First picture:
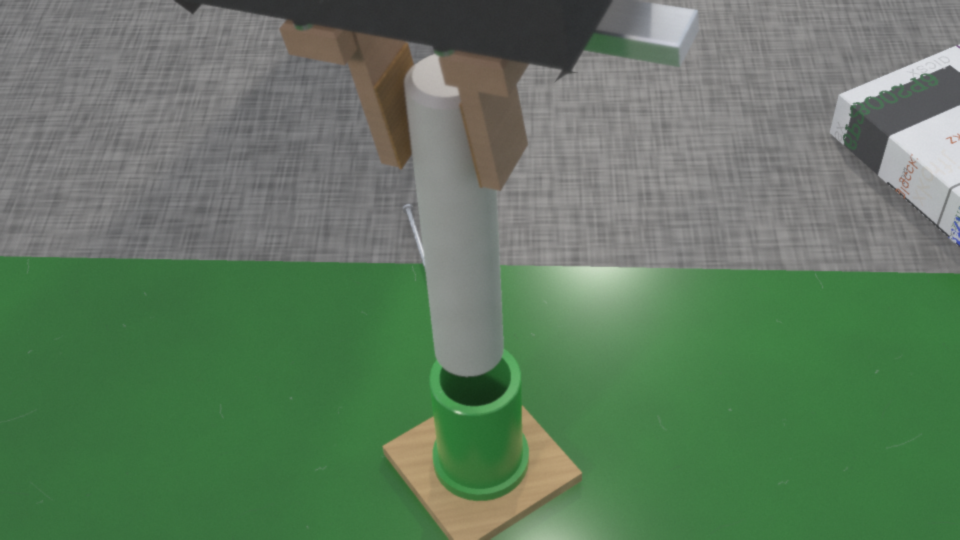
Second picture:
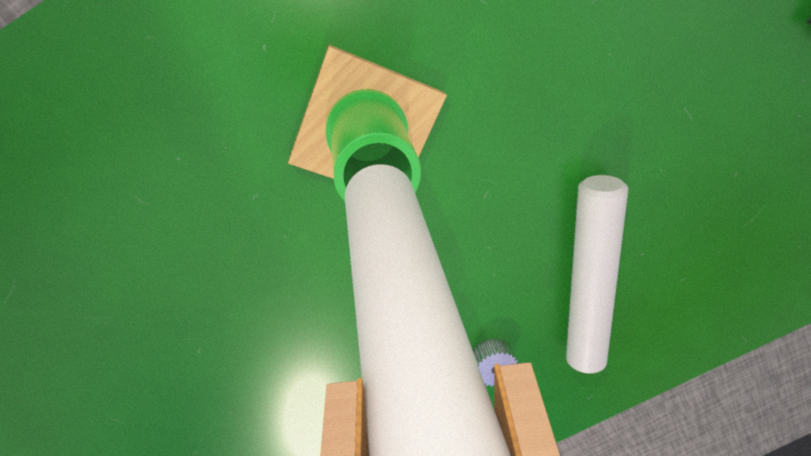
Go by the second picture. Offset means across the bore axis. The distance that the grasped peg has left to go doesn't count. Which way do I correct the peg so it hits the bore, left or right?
right
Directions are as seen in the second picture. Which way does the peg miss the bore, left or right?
left
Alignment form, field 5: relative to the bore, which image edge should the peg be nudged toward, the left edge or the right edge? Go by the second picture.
Right edge
